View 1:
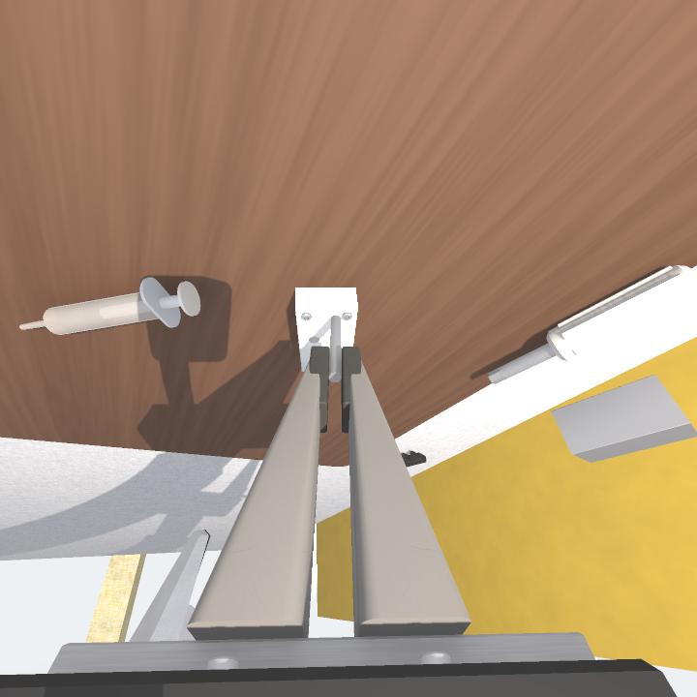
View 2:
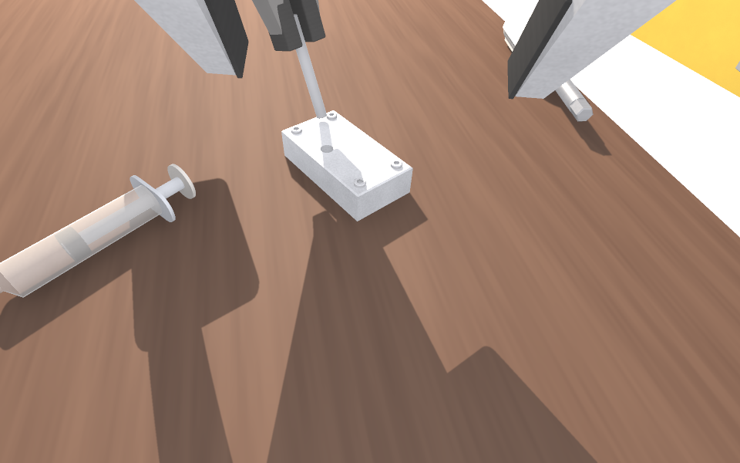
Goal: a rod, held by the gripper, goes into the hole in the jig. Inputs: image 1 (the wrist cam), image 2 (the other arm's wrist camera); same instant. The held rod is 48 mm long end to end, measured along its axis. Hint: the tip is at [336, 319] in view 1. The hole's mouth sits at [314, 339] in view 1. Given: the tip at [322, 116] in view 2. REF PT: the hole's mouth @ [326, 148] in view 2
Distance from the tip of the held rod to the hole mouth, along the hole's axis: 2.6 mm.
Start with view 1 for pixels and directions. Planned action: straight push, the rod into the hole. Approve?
No. Swing the rod's tail end 3 degrees right and 20 degrees away from the camera, pivoting on its tip. Shift the rod 12.6 mm left and 20.5 mm away from the camera. Then push it straight in.
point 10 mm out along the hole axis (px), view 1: [314, 353]
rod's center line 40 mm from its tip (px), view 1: [335, 365]
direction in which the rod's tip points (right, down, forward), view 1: [-0.02, -0.56, 0.82]
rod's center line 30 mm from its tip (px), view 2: [303, 56]
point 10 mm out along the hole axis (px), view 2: [326, 131]
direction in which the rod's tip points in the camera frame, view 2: [0.23, 0.81, 0.53]
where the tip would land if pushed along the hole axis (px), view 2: [322, 121]
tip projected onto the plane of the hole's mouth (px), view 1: [335, 315]
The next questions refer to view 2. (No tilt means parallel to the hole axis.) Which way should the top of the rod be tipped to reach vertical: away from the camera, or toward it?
toward
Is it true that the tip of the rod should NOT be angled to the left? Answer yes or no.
no
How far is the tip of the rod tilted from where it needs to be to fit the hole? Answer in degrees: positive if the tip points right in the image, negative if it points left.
+14°
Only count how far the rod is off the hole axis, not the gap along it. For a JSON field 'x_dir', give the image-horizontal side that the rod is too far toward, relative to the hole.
left
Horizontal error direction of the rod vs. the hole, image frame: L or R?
L
